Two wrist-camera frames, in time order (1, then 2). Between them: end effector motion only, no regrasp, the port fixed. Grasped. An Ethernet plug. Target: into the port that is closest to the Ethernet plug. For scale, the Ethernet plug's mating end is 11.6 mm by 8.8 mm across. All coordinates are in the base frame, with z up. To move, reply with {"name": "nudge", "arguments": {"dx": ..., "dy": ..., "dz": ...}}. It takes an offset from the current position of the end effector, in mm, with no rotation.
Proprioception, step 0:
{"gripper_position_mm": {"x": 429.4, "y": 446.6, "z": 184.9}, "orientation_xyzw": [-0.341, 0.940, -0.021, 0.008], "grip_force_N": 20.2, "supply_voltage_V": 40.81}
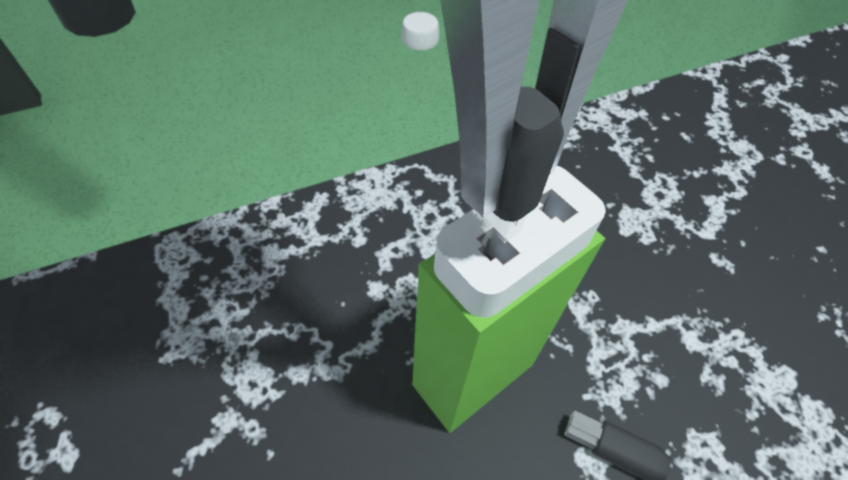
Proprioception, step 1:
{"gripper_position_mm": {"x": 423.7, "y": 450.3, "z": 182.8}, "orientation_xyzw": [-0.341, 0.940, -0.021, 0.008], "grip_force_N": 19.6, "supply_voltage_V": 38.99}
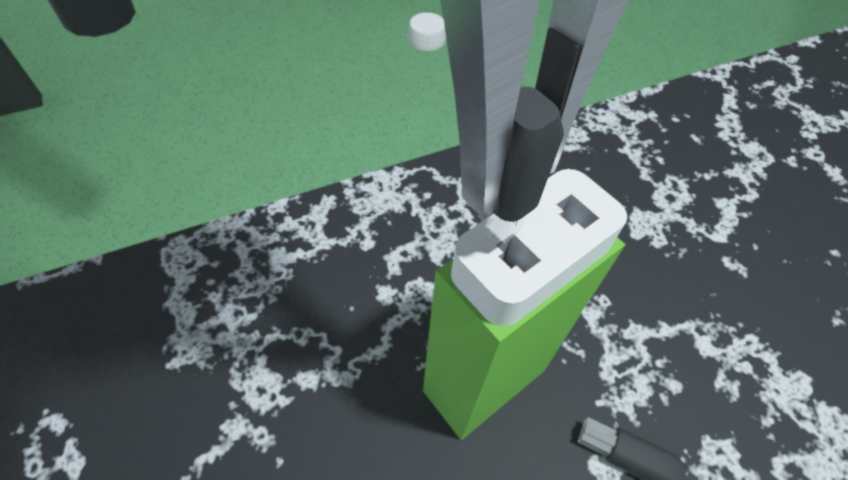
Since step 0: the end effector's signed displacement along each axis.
{"x": -5.7, "y": 3.7, "z": -2.1}
